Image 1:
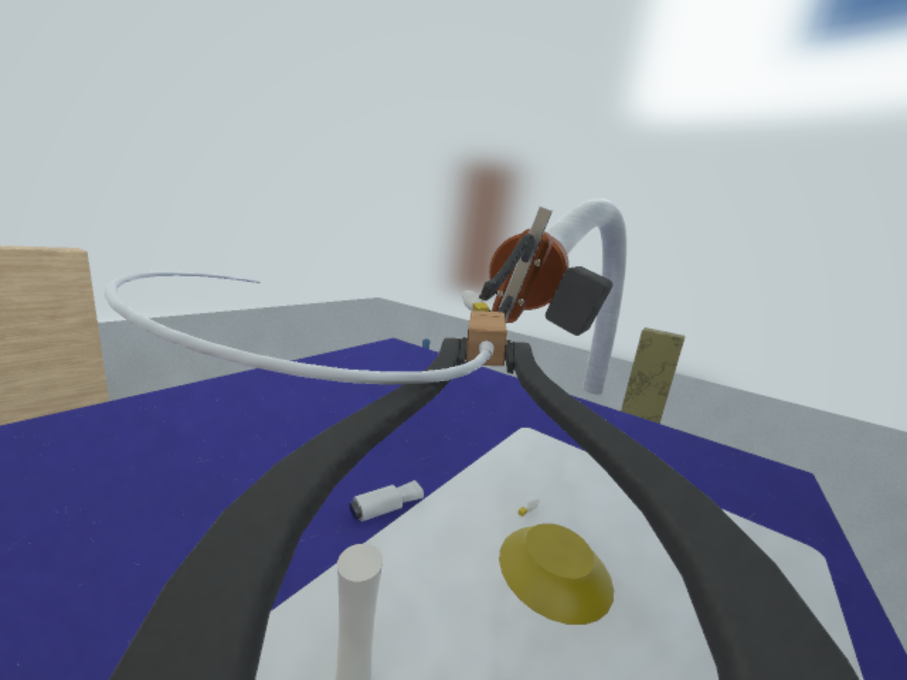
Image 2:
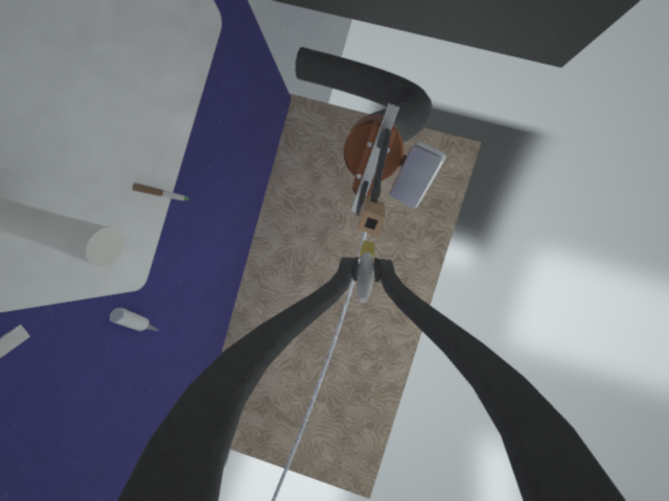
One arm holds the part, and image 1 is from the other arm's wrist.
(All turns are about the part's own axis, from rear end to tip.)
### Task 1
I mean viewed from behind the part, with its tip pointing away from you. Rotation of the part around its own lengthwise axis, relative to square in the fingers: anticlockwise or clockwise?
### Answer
clockwise

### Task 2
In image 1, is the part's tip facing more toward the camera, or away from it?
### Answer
toward
